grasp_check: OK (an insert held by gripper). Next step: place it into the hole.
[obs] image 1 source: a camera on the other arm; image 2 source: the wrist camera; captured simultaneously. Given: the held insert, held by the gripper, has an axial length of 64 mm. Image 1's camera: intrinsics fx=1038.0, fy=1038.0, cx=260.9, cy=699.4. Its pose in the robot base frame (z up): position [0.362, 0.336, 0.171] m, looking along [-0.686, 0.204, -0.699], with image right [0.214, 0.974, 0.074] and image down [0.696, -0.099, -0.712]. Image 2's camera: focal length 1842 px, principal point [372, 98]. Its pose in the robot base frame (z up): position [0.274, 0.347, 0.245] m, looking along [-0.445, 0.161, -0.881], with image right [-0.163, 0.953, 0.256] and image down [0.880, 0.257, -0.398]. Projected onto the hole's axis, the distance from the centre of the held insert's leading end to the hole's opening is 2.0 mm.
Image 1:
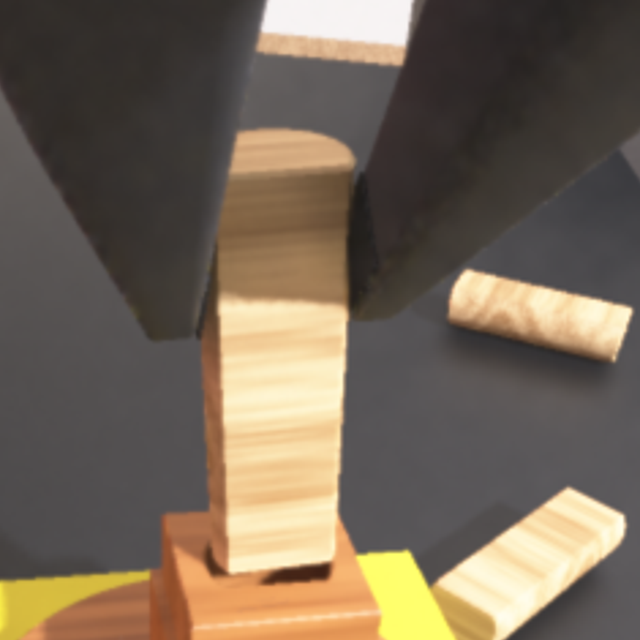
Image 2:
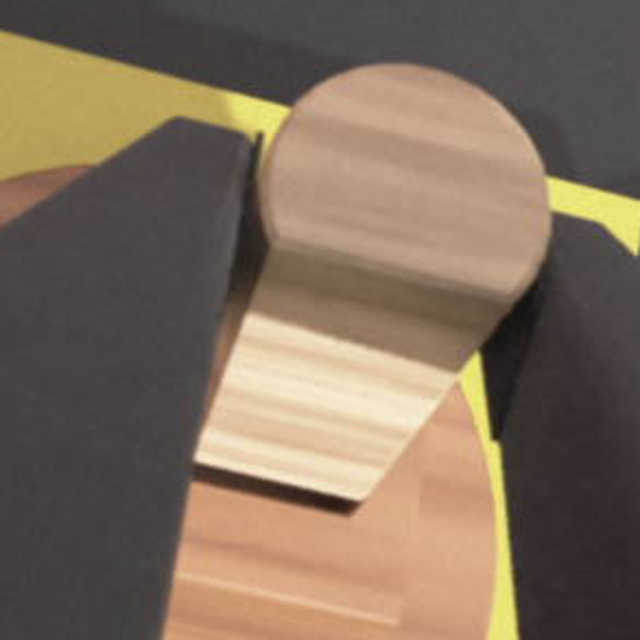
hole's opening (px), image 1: [268, 560]
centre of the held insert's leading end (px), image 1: [273, 548]
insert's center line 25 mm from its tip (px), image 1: [273, 420]
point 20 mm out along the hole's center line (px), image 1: [277, 460]
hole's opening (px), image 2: [275, 433]
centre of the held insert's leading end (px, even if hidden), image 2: [289, 424]
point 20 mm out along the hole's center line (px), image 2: [320, 382]
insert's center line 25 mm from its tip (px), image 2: [326, 352]
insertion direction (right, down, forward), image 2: [-0.26, 0.40, 0.88]
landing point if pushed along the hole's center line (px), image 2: [285, 428]
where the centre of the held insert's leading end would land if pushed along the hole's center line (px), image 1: [272, 557]

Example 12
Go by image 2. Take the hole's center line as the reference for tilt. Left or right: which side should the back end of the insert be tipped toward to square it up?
Right

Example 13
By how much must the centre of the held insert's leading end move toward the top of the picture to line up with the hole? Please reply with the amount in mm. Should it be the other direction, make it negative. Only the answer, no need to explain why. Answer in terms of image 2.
-0.5

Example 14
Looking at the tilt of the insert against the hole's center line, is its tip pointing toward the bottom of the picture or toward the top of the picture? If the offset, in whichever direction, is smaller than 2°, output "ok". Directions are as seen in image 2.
ok

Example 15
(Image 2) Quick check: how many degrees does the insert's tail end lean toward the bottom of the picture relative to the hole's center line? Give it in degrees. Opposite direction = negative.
-1

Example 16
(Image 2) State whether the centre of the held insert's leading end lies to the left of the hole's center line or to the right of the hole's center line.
right

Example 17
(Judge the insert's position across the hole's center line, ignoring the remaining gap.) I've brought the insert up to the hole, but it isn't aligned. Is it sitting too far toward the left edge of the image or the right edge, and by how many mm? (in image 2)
The right edge, 1.0 mm

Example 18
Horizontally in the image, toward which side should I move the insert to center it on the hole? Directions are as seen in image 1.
The left.

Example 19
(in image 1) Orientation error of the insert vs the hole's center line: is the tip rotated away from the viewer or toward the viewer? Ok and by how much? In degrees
2° away

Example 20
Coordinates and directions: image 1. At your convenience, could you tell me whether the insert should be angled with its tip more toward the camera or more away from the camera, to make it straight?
Toward

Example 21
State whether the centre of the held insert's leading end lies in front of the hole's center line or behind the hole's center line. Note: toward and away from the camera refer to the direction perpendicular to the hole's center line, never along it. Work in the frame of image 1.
behind

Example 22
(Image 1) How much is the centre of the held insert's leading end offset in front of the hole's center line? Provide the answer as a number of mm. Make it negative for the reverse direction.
-0.9
